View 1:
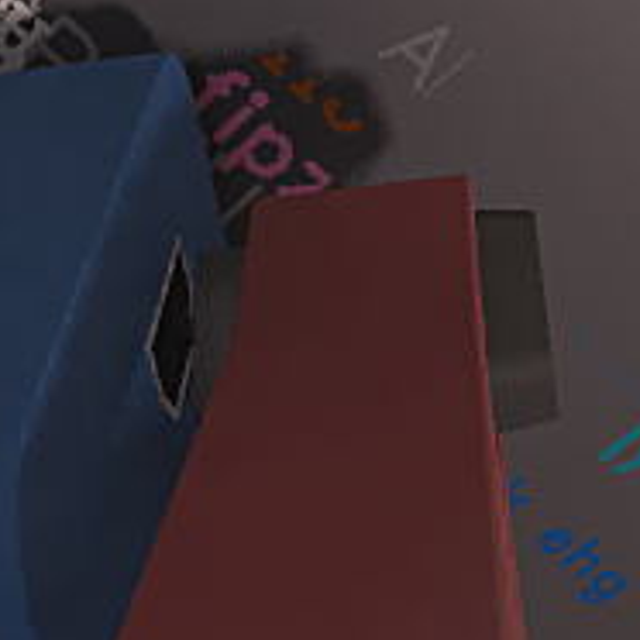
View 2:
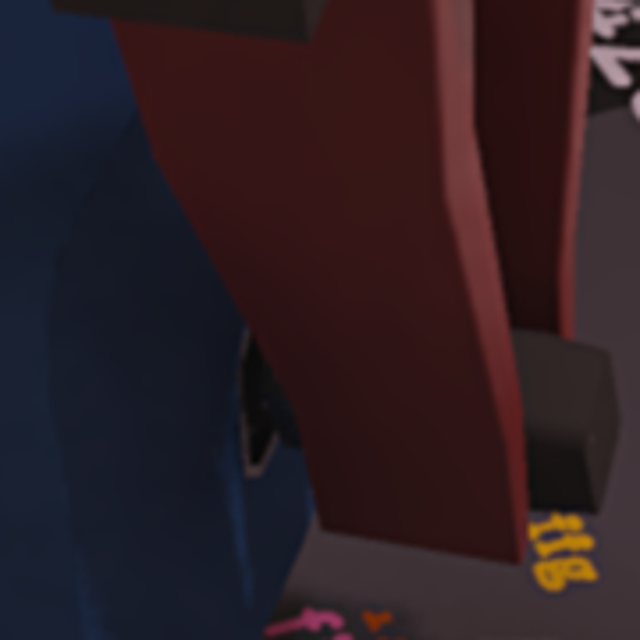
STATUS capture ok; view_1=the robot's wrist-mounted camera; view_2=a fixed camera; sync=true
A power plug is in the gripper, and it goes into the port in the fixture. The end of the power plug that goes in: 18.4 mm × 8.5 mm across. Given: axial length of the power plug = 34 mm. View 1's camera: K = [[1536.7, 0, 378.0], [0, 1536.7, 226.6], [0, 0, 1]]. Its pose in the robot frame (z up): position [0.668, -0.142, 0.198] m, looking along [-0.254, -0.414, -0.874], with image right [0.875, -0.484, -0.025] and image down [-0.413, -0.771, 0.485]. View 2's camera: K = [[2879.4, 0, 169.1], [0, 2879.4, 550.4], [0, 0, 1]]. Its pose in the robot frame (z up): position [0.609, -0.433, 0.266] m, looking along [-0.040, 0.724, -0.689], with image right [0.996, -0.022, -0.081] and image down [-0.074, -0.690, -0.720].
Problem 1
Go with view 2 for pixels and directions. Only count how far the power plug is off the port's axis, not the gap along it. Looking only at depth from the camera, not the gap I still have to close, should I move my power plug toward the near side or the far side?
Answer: Toward the far side.
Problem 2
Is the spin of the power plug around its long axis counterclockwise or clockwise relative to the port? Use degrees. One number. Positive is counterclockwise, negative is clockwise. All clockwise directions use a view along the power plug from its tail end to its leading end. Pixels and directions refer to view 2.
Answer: 24
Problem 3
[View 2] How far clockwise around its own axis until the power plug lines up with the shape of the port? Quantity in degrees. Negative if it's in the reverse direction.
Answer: 24
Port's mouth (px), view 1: (175, 332)
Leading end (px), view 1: (202, 352)
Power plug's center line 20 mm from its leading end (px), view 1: (403, 329)
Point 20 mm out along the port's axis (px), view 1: (373, 310)
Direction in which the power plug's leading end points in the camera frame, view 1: [-0.99, 0.12, 0.10]
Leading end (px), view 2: (280, 383)
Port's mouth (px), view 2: (258, 391)
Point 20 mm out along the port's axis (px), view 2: (443, 421)
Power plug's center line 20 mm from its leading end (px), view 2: (467, 413)
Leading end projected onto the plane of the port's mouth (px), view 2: (253, 379)
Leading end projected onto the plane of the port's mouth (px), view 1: (173, 355)
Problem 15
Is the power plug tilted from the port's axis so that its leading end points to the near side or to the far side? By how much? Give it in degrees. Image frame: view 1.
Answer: 0 degrees
